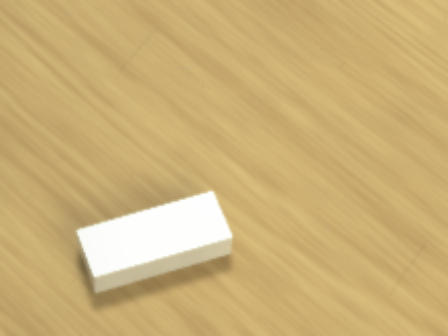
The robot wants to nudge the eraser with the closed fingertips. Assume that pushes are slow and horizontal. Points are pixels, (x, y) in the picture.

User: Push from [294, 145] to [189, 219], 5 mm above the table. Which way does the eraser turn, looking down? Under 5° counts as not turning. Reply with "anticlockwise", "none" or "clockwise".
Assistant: none
